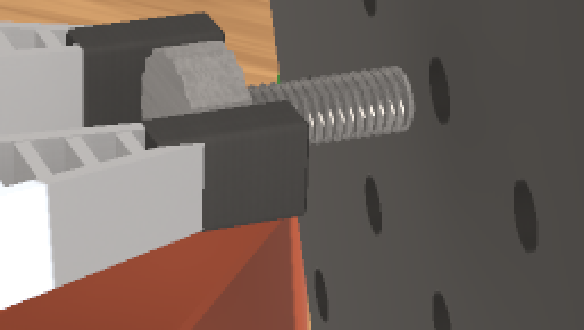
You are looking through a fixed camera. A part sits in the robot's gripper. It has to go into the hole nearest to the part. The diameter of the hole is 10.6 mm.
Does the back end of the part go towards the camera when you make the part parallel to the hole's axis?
No

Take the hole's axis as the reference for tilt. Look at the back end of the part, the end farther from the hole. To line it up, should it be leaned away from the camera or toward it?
Away

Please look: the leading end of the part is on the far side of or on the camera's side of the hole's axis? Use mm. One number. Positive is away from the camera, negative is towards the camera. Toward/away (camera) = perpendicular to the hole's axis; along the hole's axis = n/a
-1

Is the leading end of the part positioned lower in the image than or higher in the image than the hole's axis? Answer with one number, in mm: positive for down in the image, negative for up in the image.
0

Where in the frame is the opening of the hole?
(439, 90)

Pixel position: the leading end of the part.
(401, 98)

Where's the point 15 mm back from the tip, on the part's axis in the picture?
(307, 111)

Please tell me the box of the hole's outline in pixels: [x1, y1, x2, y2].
[429, 55, 449, 126]

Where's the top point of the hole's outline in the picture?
(434, 55)

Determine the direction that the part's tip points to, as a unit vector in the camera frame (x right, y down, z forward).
[0.91, -0.15, 0.38]

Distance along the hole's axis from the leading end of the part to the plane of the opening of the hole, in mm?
6 mm

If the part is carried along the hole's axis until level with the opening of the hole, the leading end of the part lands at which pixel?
(441, 92)
